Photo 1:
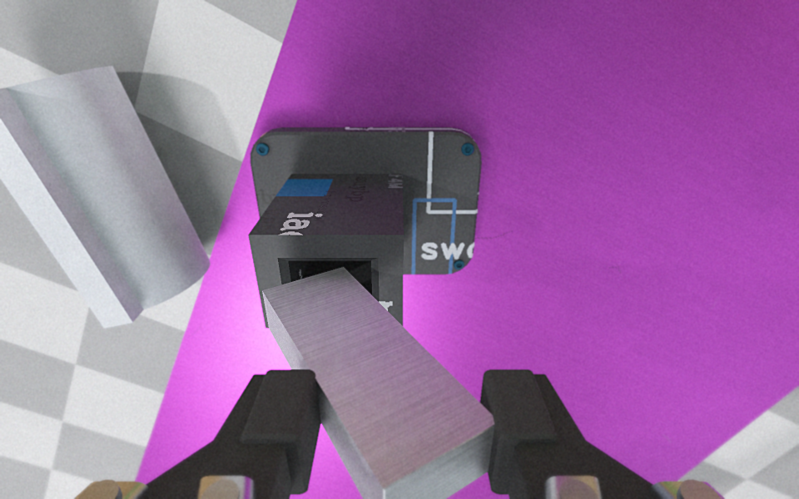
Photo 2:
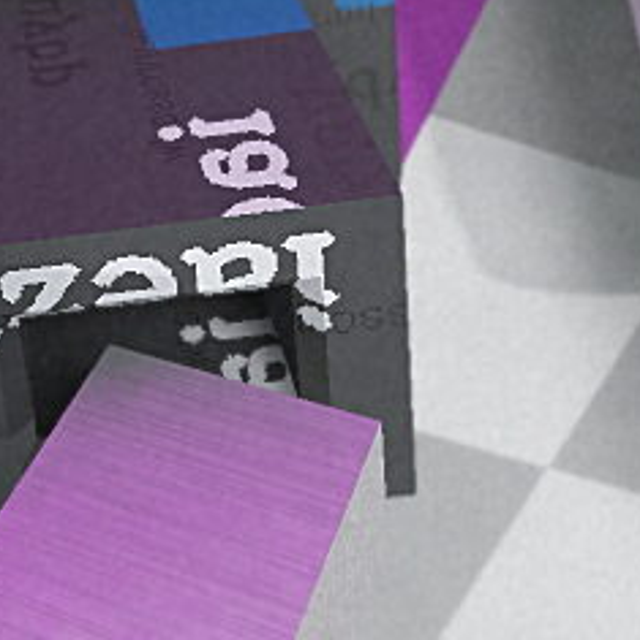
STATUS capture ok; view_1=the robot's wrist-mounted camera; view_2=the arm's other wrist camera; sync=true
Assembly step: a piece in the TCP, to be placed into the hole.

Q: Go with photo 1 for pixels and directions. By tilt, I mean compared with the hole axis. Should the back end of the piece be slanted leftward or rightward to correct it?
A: It should be slanted leftward.
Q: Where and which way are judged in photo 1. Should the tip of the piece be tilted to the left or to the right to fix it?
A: The tip should be tilted to the right.
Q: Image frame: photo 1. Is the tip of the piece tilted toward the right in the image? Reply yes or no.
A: no
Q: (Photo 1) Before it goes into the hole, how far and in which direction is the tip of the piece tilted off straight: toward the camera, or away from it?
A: 12° away from the camera
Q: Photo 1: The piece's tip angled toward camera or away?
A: away
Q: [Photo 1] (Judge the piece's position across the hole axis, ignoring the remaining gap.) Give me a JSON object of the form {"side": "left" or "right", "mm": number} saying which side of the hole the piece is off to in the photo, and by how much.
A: {"side": "left", "mm": 4.8}
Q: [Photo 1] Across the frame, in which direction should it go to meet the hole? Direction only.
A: right
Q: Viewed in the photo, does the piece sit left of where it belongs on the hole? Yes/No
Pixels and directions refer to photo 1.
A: Yes
